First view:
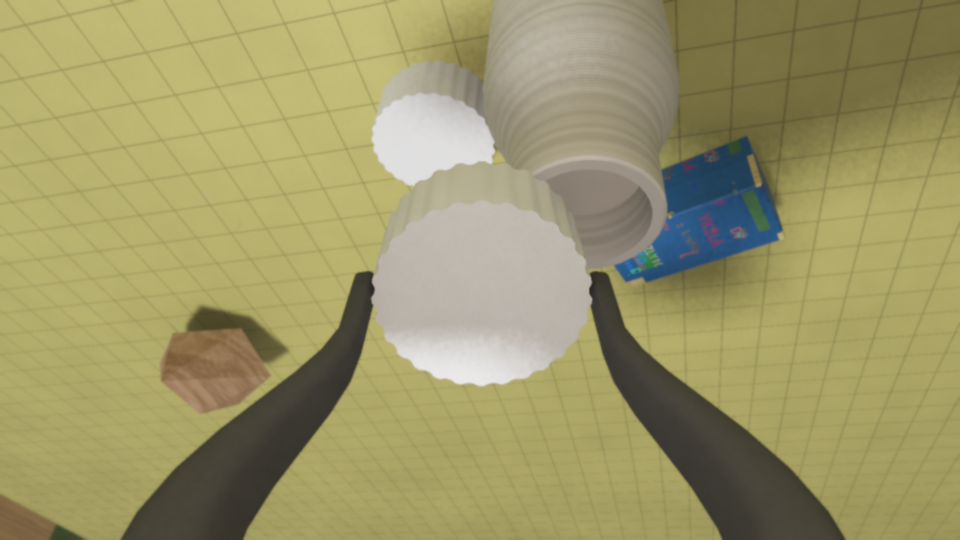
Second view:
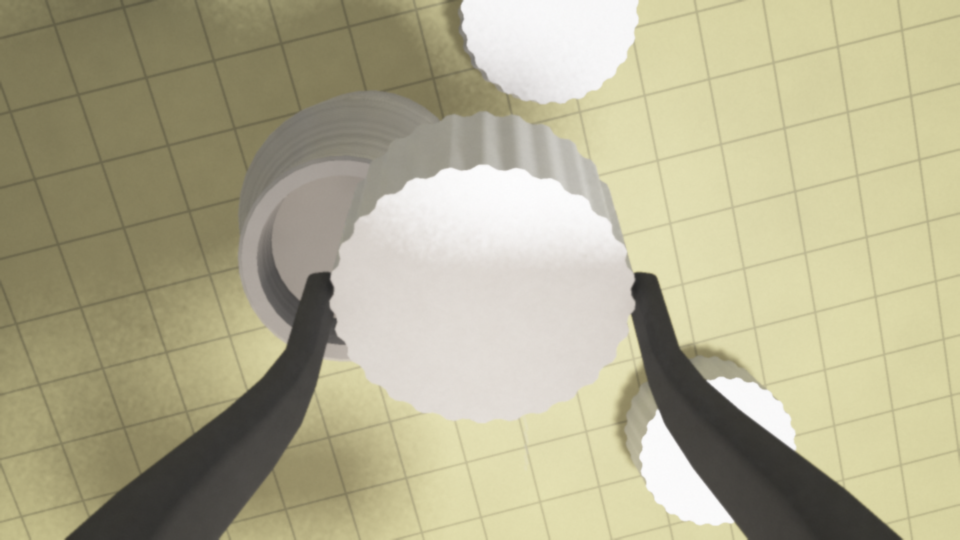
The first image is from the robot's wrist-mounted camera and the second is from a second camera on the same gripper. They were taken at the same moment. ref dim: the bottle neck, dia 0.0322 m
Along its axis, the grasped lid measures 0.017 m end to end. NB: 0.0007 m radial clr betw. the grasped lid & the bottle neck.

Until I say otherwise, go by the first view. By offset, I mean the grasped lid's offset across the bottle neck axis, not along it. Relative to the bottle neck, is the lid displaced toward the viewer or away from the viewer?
Away from the viewer
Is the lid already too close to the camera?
No
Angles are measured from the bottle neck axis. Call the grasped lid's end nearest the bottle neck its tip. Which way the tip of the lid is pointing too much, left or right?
It points too much to the left.
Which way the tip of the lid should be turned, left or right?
It should be turned to the right.
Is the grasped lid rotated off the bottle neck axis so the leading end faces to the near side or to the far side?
far side
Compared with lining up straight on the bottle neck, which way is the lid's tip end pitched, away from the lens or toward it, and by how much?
Away from the lens, 18.3°
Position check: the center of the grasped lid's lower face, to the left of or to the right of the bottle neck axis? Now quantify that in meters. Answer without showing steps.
0.0207 m left
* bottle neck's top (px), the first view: [585, 219]
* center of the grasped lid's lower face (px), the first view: [481, 252]
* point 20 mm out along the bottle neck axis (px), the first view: [589, 297]
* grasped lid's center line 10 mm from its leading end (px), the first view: [481, 279]
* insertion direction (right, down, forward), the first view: [0.07, -0.76, 0.65]
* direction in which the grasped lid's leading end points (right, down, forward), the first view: [0.00, -0.51, 0.86]
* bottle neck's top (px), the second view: [344, 262]
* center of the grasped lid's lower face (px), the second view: [482, 239]
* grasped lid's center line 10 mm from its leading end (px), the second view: [482, 275]
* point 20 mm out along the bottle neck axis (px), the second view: [333, 293]
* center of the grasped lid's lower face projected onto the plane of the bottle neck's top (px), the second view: [479, 231]
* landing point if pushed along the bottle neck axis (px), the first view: [483, 229]
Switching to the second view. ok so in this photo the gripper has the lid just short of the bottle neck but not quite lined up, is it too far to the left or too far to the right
too far to the right
